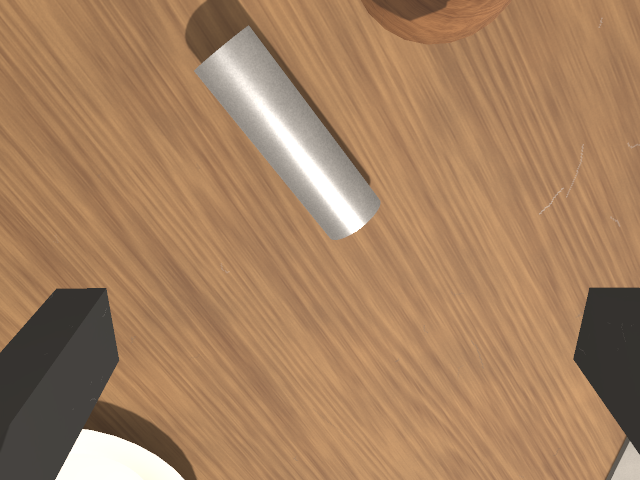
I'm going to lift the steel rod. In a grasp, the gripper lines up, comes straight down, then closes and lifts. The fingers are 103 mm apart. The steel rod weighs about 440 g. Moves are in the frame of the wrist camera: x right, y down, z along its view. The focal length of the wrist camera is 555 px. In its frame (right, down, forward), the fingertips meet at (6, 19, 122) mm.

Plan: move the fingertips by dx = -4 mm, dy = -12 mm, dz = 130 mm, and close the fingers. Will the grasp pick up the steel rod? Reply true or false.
false

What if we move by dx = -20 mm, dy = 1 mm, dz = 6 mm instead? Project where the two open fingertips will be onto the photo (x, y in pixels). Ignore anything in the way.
(38, 325) and (483, 324)
